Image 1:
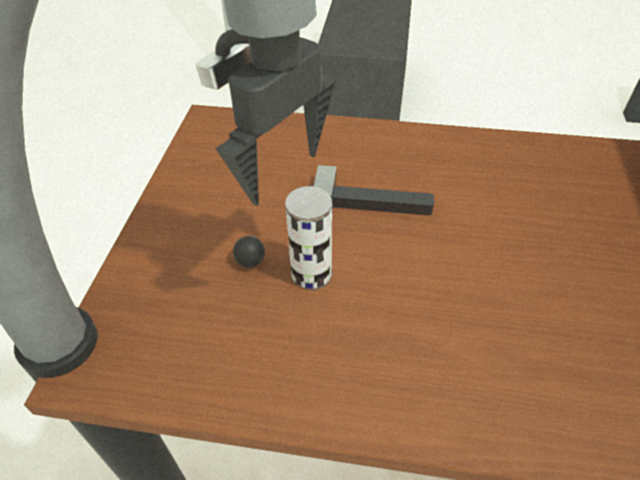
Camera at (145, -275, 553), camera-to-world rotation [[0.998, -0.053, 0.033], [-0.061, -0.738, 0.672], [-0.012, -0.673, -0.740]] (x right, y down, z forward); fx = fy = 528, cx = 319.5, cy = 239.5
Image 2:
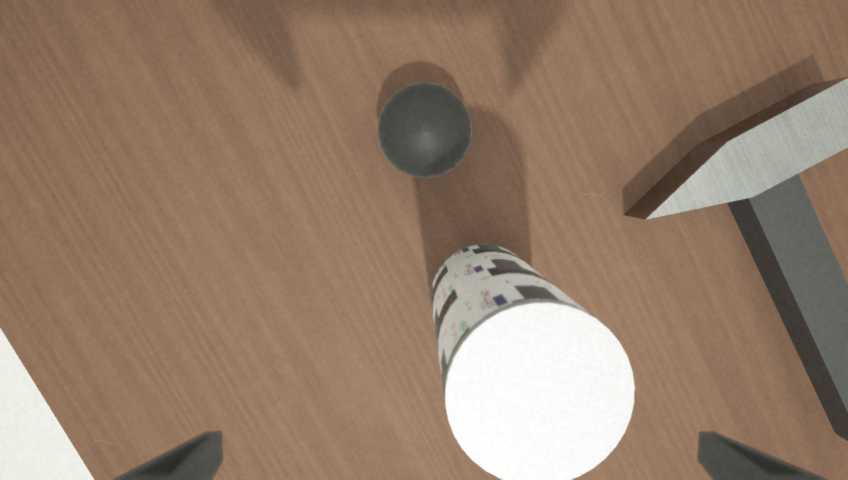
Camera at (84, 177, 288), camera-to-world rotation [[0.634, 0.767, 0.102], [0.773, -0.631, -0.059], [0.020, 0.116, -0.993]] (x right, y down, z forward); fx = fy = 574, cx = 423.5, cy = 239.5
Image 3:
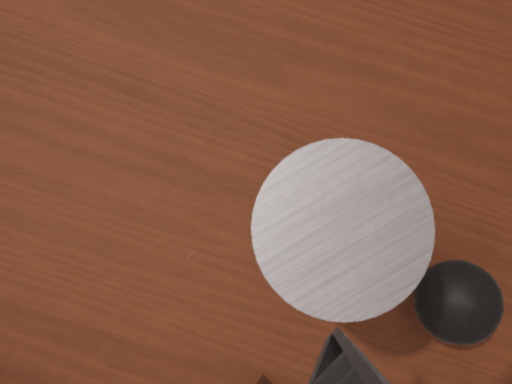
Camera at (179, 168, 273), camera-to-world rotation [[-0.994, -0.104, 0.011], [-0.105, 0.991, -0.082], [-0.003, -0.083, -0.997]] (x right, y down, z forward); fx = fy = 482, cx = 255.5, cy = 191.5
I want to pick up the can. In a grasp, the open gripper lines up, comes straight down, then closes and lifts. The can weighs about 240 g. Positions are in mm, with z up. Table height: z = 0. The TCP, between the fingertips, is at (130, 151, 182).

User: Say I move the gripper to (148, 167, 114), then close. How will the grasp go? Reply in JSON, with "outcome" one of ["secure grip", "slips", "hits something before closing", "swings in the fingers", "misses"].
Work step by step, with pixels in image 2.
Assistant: Open fingertips: (371, 351) and (664, 352)
Their height above the table: 114 mm
Way in: clear.
The fingers overlap it by 20 mm from their tips.
Width at the pads: 52 mm
Once gripped, the pads press on it about 5° from head-on.
Weight: about 240 g
Center of mass: (502, 330), 6 mm horizontally from the middle of where it's gripped
The pads can hold that.
Answer: {"outcome": "secure grip"}
